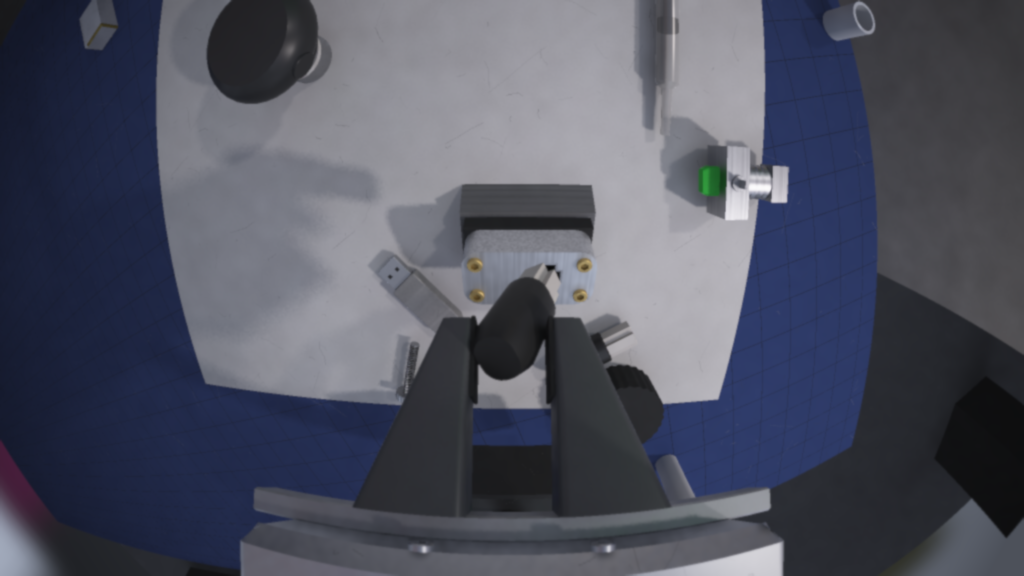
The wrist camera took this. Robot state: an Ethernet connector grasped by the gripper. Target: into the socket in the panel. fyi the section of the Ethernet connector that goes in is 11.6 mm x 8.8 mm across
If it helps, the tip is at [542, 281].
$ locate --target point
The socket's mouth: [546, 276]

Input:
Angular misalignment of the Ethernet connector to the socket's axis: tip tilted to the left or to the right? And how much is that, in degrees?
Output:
14.7° right
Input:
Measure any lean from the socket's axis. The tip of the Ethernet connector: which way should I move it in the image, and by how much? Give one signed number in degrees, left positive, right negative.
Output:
14.7°
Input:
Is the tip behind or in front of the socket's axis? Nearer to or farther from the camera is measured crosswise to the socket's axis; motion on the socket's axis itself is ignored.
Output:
in front
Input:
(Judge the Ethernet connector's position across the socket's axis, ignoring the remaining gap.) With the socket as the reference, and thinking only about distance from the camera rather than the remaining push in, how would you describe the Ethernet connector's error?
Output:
Closer to the camera than the target
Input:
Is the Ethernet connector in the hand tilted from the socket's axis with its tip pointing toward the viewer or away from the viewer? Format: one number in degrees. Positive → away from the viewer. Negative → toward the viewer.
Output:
+17.5
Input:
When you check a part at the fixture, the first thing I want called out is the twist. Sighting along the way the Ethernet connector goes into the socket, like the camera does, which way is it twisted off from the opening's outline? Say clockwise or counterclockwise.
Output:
counterclockwise
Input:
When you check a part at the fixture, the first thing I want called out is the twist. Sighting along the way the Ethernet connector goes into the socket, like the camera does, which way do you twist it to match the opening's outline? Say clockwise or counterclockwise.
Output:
clockwise
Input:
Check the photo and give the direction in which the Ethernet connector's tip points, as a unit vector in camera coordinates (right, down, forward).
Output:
[0.29, -0.40, 0.87]
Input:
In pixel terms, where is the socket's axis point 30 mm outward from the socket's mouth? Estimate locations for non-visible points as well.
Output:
[551, 331]
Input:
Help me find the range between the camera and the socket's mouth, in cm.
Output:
16.1 cm
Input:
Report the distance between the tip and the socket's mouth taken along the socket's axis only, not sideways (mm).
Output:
26
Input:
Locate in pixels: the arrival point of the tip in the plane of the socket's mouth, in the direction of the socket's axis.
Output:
[537, 236]
